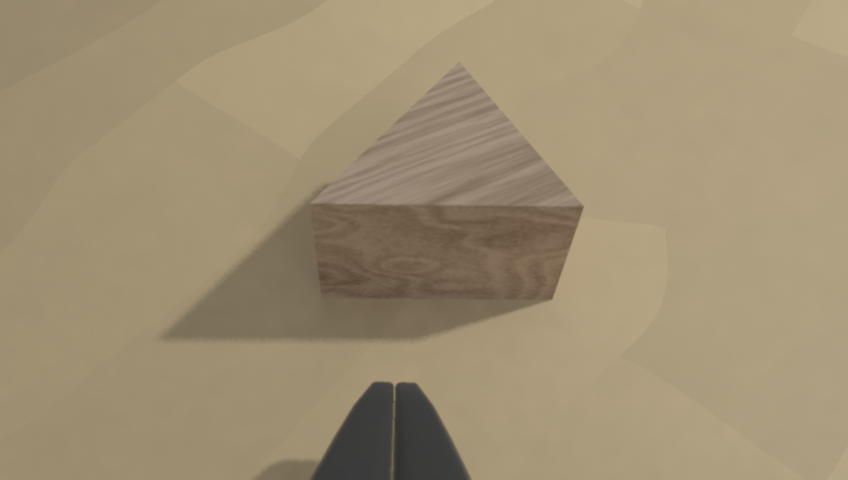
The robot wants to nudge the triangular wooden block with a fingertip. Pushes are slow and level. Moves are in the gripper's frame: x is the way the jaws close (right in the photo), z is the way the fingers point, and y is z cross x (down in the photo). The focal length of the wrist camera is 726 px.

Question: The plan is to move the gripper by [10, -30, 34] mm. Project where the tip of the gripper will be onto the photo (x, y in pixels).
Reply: [438, 231]

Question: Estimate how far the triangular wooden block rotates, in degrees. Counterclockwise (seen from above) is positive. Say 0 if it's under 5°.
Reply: 0
